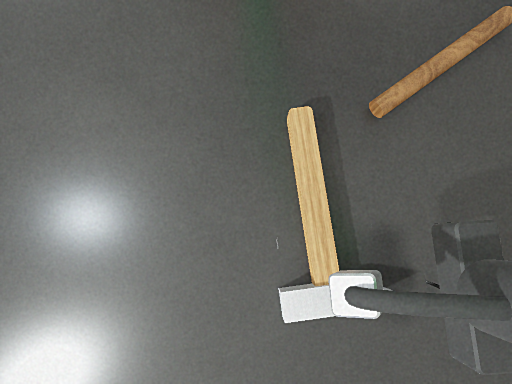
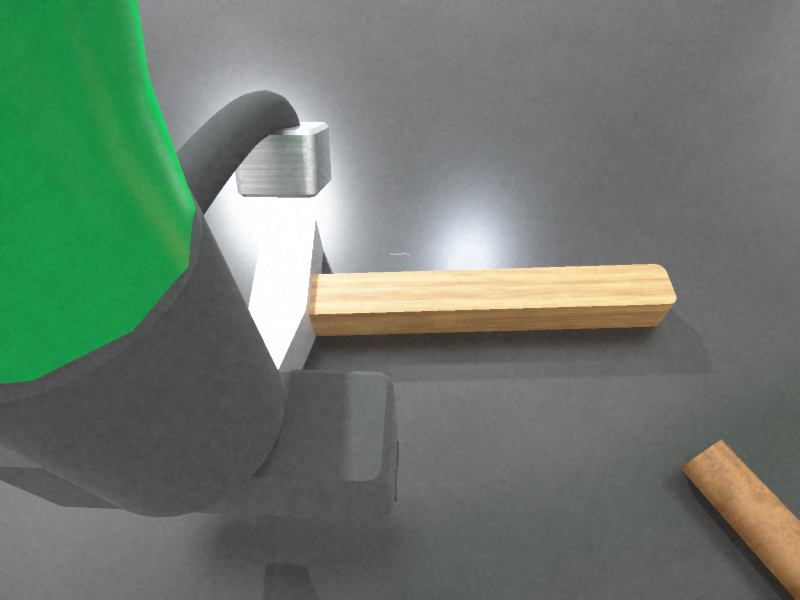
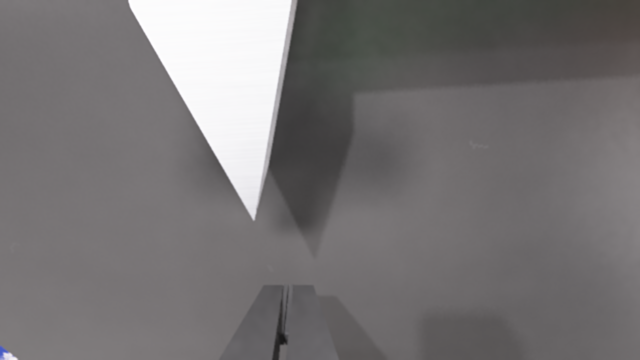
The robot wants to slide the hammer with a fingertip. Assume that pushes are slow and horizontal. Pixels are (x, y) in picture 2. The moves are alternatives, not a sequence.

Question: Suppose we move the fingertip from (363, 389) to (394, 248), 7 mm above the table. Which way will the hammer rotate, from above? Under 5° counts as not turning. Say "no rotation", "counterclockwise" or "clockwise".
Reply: counterclockwise

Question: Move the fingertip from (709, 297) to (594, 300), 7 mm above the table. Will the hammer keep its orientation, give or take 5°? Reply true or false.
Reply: true

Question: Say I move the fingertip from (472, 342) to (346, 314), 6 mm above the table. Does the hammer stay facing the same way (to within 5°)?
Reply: No

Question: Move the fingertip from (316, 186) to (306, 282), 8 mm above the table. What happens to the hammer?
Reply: It slides along with almost no turn.

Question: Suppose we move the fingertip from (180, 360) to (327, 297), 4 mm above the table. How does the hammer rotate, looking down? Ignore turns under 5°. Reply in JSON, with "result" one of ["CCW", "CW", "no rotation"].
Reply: {"result": "no rotation"}

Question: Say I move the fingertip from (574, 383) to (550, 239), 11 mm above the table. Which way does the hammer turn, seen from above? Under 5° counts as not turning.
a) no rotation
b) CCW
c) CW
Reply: b

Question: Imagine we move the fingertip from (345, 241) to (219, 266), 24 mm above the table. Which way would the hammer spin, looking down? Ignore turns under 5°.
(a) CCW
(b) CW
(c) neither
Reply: a

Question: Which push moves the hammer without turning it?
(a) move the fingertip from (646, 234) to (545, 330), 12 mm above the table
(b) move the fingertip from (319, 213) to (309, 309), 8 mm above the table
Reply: (b)

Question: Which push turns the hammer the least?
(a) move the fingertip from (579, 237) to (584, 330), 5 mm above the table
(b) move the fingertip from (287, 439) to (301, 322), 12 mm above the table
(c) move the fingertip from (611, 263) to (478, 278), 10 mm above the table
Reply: (c)
